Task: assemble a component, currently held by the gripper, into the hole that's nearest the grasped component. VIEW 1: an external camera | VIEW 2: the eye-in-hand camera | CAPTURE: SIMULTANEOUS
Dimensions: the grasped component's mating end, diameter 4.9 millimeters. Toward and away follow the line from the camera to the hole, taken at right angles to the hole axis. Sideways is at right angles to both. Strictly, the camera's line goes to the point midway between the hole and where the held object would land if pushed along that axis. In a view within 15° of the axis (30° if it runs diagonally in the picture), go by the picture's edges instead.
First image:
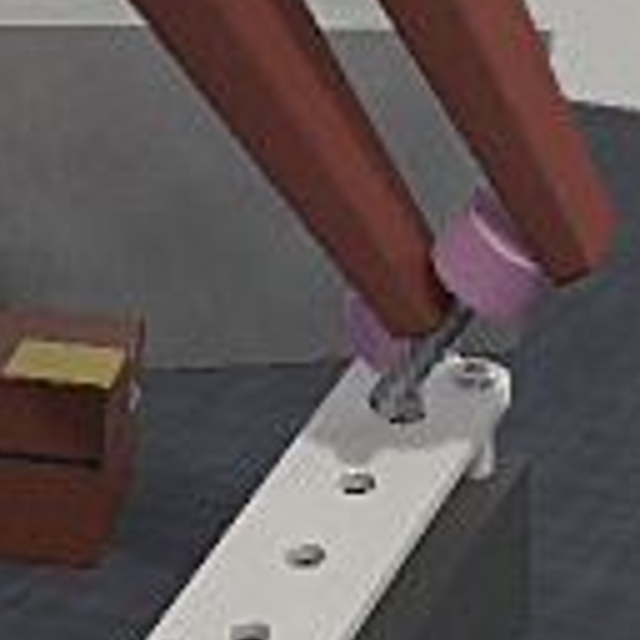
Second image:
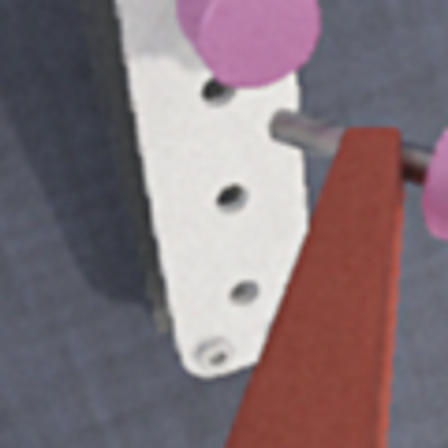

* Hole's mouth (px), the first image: (356, 482)
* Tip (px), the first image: (380, 408)
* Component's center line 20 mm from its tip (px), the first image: (453, 312)
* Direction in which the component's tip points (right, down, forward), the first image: [-0.51, 0.60, 0.62]
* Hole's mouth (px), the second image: (218, 91)
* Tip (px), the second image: (274, 123)
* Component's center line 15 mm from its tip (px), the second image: (368, 151)
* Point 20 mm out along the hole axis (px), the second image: (268, 160)
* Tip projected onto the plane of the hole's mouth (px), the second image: (243, 82)
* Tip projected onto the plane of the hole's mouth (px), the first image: (382, 485)
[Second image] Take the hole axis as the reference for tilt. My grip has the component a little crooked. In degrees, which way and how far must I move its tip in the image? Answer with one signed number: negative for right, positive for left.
-30°
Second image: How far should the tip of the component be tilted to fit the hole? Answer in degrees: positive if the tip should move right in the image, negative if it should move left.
+30°
